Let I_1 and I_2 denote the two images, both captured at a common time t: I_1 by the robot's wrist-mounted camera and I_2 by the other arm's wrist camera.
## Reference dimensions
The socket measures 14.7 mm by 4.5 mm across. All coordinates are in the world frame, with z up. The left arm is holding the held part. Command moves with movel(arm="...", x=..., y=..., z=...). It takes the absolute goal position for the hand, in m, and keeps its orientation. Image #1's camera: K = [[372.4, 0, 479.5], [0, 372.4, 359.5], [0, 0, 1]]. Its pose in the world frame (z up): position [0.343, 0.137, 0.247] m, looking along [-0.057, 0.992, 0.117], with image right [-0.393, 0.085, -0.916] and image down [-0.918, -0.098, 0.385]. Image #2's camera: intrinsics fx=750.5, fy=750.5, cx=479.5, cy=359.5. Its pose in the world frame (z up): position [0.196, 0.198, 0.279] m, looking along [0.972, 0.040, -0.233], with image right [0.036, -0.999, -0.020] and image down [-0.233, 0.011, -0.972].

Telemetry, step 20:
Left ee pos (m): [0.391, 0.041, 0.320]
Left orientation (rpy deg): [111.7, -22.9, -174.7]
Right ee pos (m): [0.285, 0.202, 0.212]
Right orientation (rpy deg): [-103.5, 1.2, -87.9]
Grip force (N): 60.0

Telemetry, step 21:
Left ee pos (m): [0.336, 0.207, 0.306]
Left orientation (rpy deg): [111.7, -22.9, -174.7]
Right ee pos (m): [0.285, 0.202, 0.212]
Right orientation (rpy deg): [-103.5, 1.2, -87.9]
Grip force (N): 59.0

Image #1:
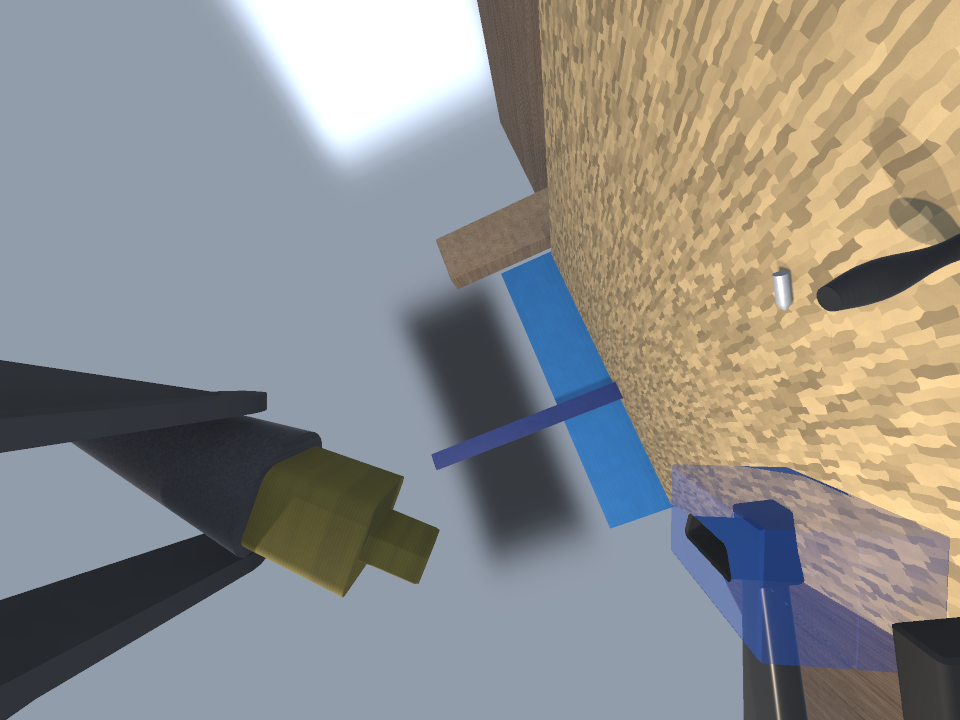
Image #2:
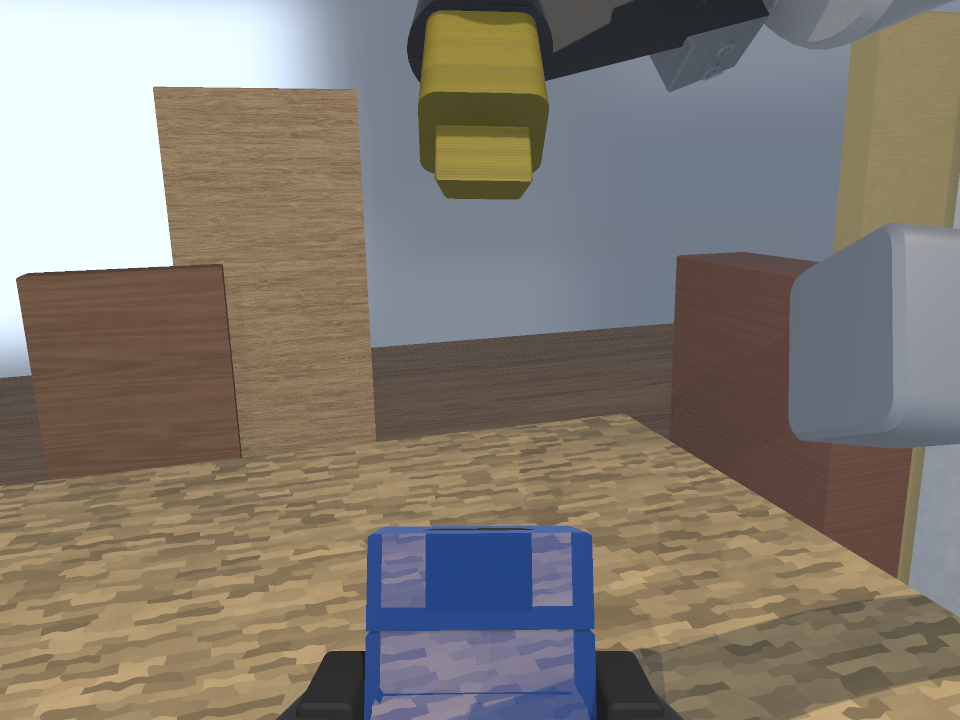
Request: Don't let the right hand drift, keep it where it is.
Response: movel(arm="right", x=0.285, y=0.202, z=0.212)
